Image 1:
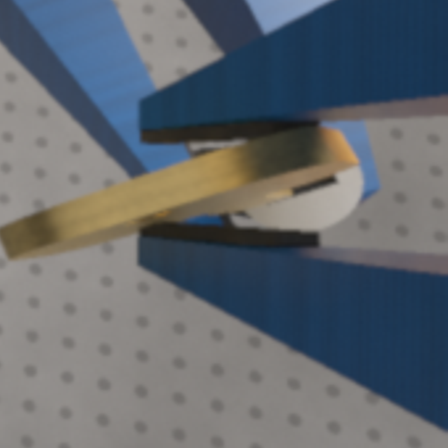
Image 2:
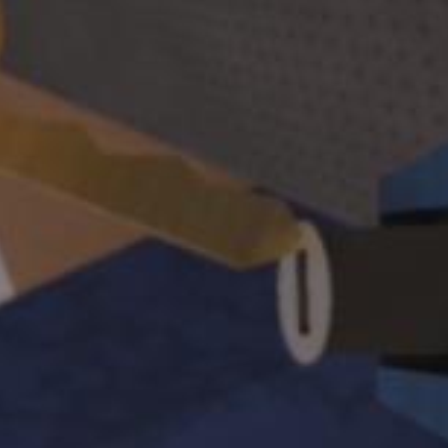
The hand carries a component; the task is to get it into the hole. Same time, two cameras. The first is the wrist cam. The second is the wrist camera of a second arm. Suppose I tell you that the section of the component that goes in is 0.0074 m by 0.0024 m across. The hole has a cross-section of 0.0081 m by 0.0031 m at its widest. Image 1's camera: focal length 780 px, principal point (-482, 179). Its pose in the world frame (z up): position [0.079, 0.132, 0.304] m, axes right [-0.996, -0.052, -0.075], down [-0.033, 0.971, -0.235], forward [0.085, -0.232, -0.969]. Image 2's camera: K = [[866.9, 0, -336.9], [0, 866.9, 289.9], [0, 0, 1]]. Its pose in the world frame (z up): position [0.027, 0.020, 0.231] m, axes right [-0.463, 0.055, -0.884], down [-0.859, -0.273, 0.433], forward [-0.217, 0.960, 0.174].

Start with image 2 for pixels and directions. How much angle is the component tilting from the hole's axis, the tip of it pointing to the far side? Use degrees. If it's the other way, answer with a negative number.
12

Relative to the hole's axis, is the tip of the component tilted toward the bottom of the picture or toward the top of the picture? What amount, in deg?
Down, 25 degrees

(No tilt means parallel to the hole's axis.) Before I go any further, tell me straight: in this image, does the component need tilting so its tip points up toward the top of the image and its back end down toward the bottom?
Yes

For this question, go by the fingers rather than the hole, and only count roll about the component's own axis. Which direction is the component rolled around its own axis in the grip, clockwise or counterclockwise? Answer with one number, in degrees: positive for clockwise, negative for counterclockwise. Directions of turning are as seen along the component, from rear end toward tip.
-23

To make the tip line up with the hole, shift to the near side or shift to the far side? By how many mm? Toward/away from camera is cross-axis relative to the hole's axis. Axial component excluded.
0 mm
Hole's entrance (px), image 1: (296, 183)
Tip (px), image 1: (258, 196)
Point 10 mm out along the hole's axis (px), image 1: (334, 187)
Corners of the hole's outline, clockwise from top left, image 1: (255, 184), (327, 161), (339, 182), (266, 205)
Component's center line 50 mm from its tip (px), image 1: (152, 201)
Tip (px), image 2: (290, 244)
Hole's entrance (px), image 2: (302, 292)
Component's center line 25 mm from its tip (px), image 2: (37, 144)
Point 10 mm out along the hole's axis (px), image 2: (181, 294)
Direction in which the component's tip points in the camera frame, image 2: [0.91, 0.40, -0.12]
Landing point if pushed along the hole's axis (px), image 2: (300, 244)
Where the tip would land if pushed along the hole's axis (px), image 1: (256, 196)

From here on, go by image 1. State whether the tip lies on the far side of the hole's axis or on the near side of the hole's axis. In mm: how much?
Near side, 4 mm

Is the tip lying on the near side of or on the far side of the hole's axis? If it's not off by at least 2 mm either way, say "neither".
Near side
